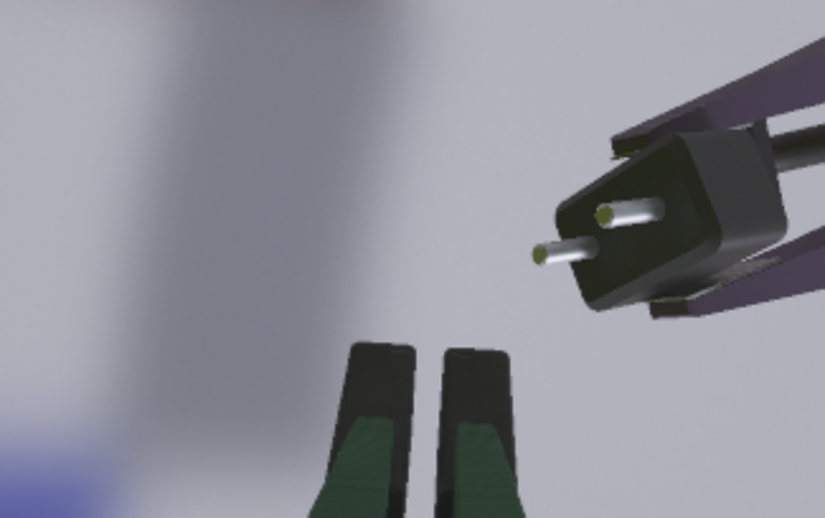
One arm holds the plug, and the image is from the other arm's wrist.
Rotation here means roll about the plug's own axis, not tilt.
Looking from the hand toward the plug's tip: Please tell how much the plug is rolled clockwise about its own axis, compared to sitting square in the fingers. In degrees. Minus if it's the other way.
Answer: 17
